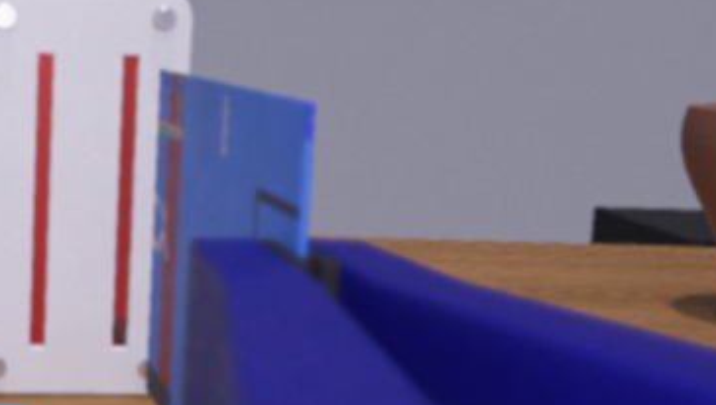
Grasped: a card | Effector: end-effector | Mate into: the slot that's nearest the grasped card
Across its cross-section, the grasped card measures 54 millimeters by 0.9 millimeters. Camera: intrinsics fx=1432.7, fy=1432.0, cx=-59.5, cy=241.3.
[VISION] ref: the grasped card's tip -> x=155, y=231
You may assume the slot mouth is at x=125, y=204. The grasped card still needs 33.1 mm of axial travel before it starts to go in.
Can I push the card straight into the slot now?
Yes. It's lined up and straight, so guide it straight in.
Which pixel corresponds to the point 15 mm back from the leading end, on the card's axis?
x=172, y=246
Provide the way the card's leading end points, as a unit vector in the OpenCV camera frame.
[-0.03, -0.16, 0.99]
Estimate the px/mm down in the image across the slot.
5.2
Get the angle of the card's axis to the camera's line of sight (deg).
13
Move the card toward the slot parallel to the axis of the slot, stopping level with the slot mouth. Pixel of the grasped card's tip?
x=123, y=205
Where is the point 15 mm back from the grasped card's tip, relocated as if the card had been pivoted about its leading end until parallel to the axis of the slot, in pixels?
x=172, y=246
